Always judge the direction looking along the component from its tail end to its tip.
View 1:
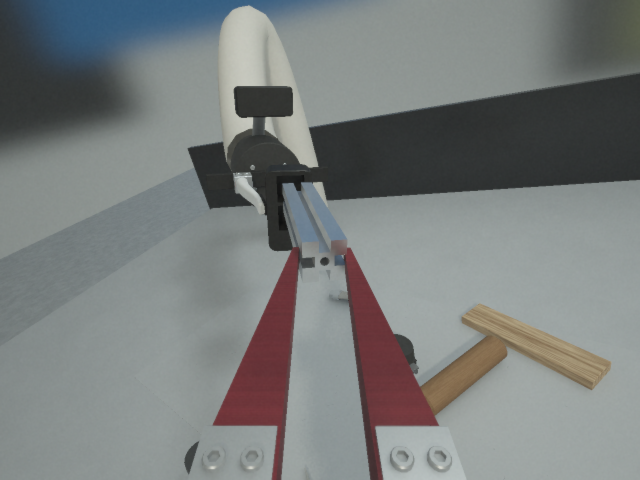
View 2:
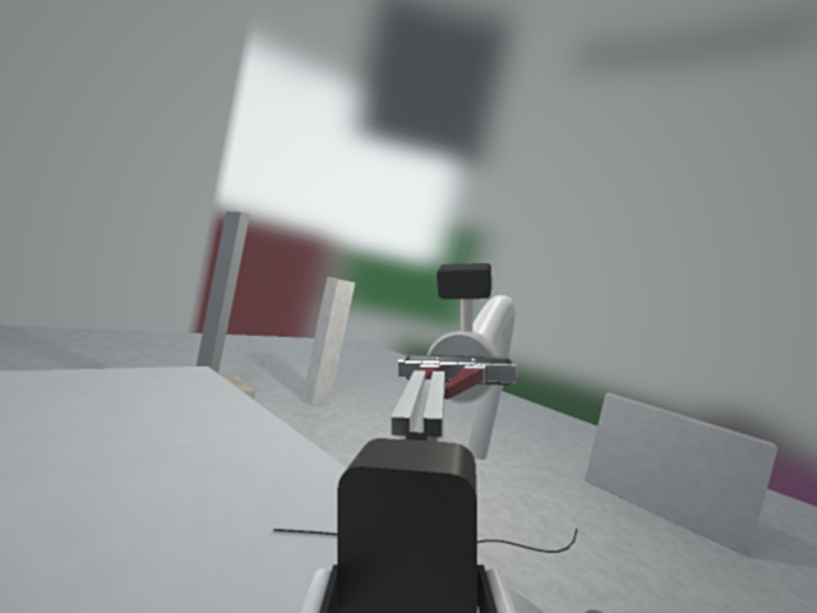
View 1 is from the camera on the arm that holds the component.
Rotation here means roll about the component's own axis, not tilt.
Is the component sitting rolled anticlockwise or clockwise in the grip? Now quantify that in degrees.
Anticlockwise, 0.2°

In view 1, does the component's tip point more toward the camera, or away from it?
Away
